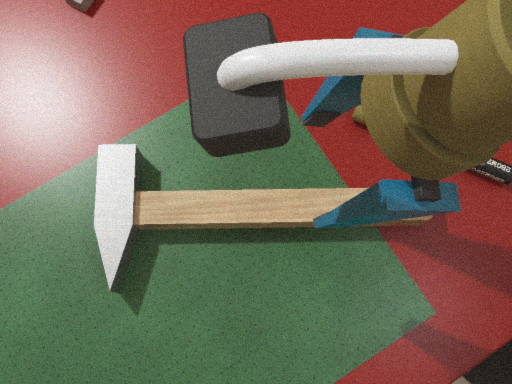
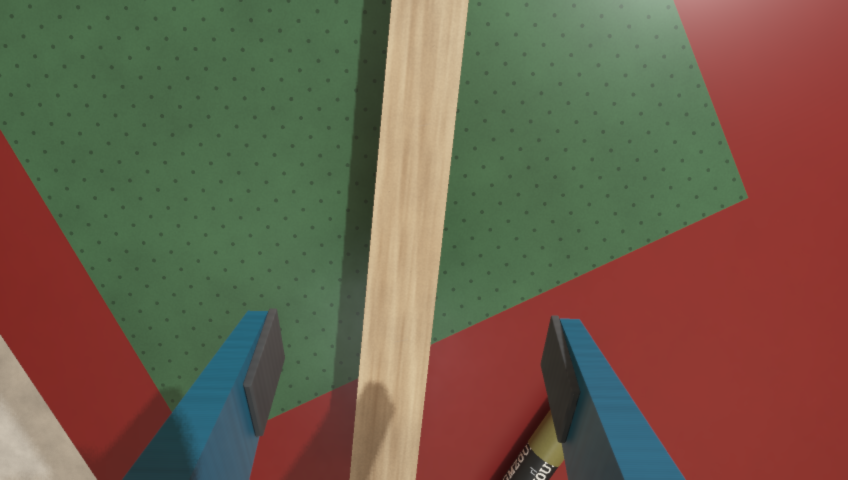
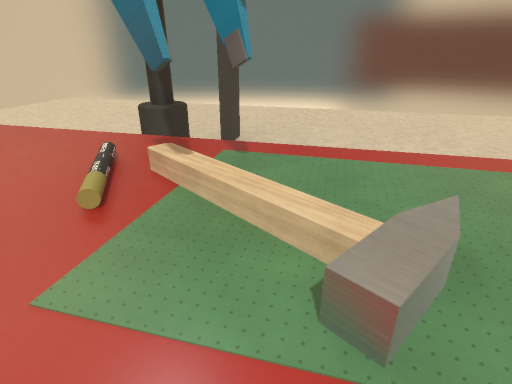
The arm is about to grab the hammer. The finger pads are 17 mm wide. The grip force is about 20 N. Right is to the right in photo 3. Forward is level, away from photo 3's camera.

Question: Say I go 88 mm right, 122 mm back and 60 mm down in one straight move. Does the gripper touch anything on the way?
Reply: No.
